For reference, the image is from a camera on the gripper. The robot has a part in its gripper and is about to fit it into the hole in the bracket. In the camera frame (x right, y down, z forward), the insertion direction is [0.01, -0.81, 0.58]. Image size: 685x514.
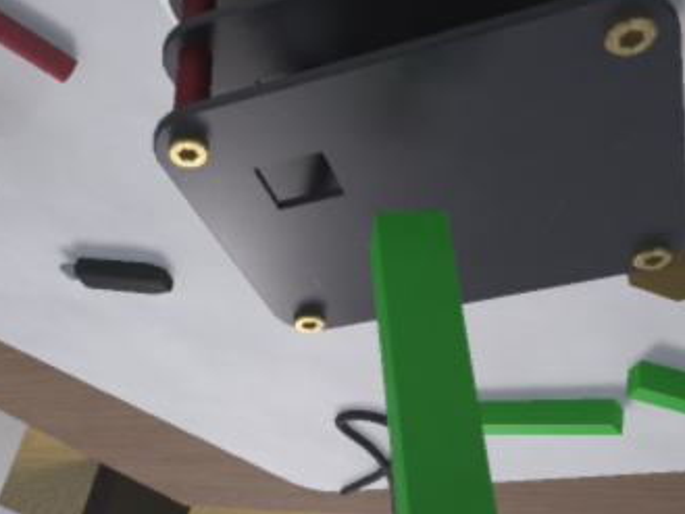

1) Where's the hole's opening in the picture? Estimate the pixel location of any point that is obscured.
(299, 182)
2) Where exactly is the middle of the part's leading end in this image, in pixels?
(406, 230)
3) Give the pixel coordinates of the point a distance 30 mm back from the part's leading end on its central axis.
(436, 452)
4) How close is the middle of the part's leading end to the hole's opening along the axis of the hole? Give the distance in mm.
9.8 mm
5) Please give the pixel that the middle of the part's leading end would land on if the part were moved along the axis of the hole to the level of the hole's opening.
(400, 171)
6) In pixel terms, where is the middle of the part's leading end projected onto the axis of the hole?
(300, 240)
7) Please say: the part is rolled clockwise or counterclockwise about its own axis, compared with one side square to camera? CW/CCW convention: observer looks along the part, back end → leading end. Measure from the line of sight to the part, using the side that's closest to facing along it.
Clockwise
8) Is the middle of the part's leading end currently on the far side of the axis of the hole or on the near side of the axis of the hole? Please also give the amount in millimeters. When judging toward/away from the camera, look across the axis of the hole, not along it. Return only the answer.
Near side, 1.0 mm
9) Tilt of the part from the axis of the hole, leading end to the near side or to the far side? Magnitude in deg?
Far side, 1°
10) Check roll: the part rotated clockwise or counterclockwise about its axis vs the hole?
Clockwise
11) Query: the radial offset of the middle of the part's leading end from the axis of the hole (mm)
13.6 mm
